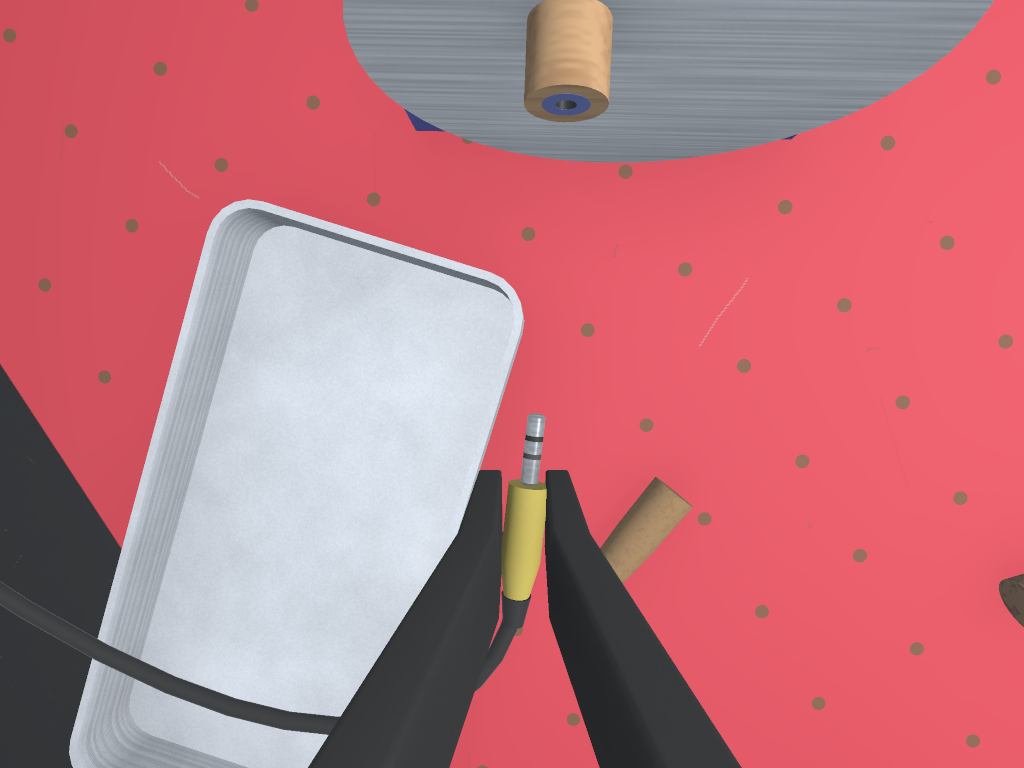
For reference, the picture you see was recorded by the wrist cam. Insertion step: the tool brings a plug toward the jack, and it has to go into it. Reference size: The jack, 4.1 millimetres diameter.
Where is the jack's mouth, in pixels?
(566, 104)
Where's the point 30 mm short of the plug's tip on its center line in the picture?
(519, 563)
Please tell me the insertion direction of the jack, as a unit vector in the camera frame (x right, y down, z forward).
[0.04, -1.00, -0.06]
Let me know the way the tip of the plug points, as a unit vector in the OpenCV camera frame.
[0.11, -0.99, -0.06]
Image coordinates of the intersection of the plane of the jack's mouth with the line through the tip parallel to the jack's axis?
(549, 105)
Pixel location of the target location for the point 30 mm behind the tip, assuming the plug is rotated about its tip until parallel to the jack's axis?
(530, 564)
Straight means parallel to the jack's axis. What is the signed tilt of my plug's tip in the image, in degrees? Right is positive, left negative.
4°
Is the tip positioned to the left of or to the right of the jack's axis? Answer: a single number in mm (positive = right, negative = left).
-3.1
